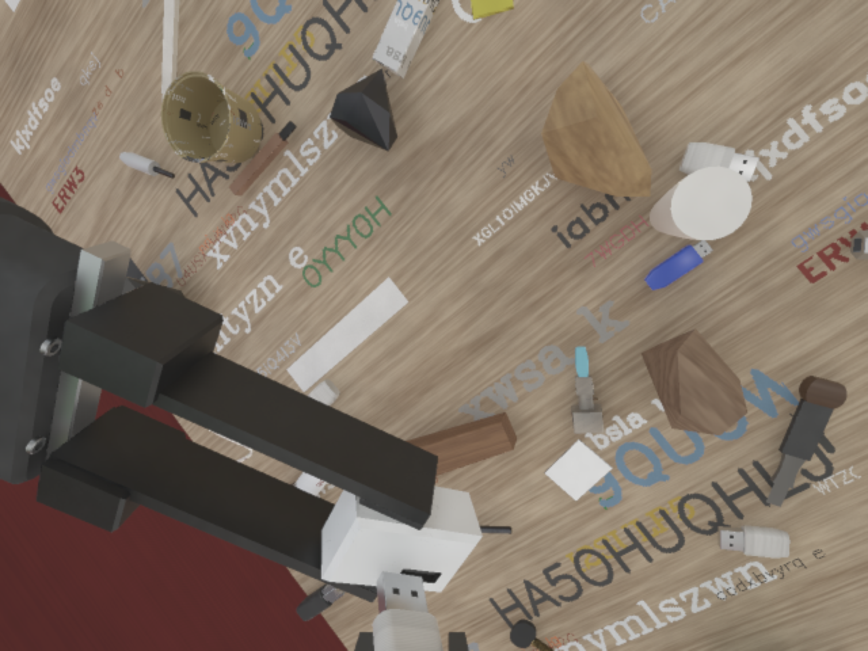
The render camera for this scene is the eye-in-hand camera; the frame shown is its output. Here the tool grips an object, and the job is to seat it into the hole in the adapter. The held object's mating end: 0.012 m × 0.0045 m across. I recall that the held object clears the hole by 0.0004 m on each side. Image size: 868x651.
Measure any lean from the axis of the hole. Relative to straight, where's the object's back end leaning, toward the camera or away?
It's leaning toward the camera.
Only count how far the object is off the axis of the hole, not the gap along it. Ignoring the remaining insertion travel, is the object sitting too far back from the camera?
No.
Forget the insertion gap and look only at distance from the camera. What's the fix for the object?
Move it away from the camera.
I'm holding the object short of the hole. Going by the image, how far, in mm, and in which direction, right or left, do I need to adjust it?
5.7 mm, right
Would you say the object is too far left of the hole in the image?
Yes
